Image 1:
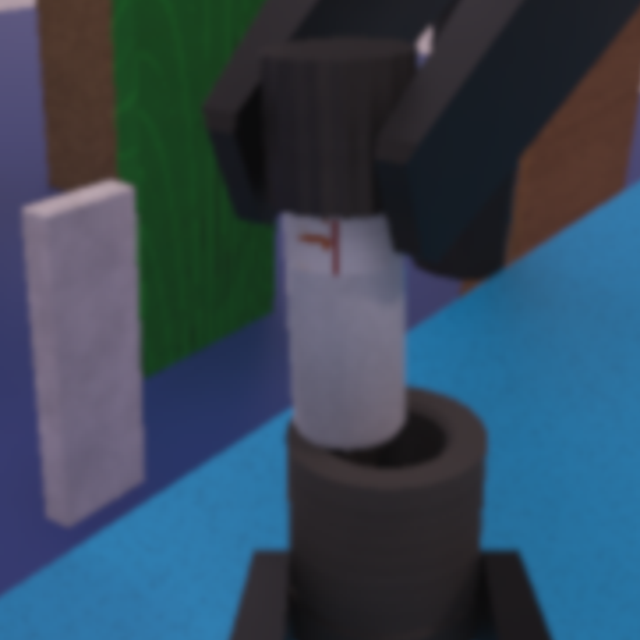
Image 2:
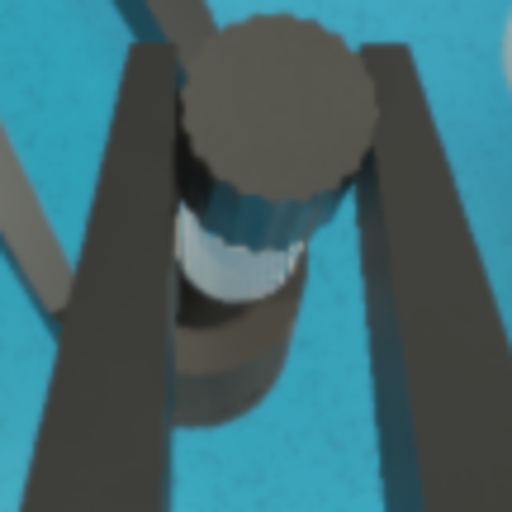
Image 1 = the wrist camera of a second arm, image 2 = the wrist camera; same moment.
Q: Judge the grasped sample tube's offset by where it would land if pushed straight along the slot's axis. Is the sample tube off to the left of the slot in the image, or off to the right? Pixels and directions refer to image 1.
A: It's off to the left.

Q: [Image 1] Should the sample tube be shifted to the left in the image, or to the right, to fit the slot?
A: It should be shifted to the right.

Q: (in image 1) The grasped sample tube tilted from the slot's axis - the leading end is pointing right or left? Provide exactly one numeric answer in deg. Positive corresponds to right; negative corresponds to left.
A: 1

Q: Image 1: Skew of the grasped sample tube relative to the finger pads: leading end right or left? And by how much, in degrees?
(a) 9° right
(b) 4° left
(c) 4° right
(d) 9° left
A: c

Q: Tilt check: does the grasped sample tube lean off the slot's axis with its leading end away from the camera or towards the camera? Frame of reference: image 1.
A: towards

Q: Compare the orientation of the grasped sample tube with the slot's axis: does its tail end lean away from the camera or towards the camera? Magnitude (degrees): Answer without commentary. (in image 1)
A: 3° away
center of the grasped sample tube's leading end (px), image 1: [349, 425]
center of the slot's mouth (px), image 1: [386, 431]
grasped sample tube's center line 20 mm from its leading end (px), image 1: [344, 237]
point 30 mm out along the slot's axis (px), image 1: [391, 143]
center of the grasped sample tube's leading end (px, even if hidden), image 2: [236, 241]
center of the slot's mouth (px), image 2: [197, 257]
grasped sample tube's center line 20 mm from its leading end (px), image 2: [256, 176]
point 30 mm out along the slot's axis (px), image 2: [202, 139]
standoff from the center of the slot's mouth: 0.5 mm
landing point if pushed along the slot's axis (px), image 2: [236, 243]
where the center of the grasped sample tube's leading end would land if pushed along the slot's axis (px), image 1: [349, 429]
